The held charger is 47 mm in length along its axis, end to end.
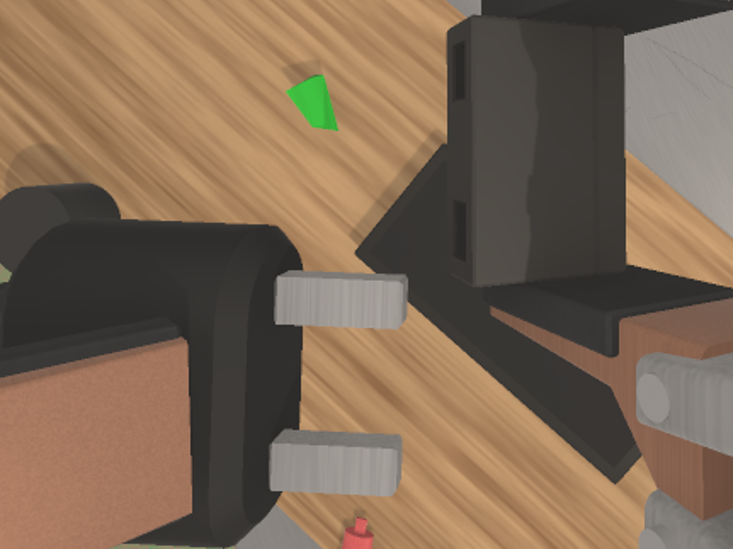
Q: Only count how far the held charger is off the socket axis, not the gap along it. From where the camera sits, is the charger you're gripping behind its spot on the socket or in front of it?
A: Behind

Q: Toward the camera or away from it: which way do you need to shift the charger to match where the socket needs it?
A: Toward

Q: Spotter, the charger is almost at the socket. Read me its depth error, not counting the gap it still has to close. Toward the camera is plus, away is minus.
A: -6.4 mm

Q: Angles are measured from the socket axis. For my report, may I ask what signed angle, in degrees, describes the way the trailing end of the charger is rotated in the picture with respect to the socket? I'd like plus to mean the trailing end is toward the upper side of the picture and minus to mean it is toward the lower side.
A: +7°

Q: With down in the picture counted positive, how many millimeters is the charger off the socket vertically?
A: 30.5 mm

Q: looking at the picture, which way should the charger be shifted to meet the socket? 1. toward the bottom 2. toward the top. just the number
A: 2

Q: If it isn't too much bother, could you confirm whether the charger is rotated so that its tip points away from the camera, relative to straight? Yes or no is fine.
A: No
